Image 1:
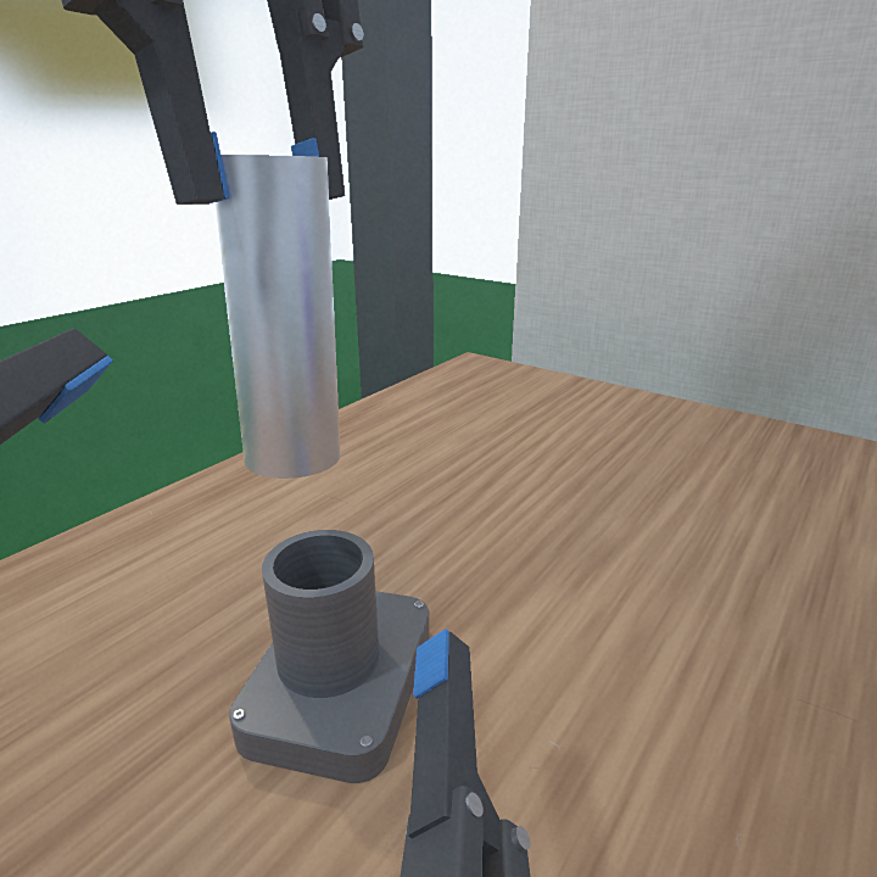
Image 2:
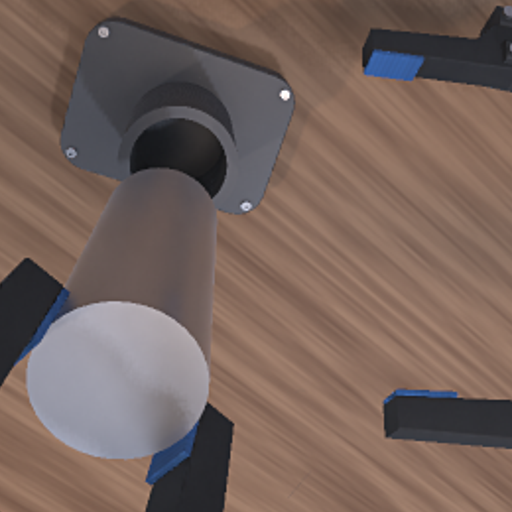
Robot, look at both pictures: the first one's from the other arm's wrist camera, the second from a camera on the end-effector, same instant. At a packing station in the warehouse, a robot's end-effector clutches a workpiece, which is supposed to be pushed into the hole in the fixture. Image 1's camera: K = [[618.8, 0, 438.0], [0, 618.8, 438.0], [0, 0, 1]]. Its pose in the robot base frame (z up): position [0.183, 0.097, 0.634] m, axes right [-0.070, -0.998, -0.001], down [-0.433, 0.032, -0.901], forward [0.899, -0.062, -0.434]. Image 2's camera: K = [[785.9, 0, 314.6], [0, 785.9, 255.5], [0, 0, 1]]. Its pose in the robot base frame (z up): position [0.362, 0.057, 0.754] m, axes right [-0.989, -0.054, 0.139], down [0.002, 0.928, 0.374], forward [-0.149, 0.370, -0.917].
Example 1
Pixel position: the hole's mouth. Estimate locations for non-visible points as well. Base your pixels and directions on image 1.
[318, 560]
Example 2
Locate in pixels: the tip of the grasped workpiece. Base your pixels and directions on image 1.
[293, 457]
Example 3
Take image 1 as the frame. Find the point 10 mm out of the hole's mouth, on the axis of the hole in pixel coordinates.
[316, 537]
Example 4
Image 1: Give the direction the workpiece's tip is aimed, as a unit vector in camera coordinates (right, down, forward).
[-0.02, 0.92, 0.40]
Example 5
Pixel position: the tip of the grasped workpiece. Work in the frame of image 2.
[161, 221]
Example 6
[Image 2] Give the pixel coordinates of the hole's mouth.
[178, 165]
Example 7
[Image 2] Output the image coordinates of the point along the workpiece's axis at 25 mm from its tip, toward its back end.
[153, 251]
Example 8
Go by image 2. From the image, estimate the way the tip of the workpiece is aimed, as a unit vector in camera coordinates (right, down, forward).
[-0.10, -0.35, 0.93]
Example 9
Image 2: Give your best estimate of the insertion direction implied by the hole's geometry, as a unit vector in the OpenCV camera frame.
[-0.14, -0.37, 0.92]
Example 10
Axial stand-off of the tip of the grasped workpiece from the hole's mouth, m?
0.0401 m
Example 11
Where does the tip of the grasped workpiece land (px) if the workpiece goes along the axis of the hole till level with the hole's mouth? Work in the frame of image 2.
[166, 181]
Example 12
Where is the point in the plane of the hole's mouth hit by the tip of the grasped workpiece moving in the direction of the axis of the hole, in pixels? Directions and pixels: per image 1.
[304, 554]
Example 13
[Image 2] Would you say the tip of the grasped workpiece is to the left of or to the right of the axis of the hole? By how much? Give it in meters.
0.0035 m left
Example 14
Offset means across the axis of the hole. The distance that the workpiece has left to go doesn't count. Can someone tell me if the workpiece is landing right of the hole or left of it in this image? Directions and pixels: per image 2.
It's landing left of it.
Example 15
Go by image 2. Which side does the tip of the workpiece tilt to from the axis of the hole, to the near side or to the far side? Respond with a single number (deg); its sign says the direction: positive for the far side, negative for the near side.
1
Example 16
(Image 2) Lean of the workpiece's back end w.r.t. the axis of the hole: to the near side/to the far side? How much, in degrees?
1° to the near side
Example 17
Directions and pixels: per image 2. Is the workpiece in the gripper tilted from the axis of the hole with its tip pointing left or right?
right
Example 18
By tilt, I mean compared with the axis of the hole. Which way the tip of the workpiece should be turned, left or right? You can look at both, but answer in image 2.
It should be turned to the left.
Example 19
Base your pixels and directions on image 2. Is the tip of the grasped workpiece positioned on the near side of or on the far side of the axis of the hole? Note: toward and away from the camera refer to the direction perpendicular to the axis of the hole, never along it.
far side
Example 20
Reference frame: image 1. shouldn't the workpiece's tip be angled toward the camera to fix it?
no
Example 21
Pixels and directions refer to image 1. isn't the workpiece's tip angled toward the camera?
yes
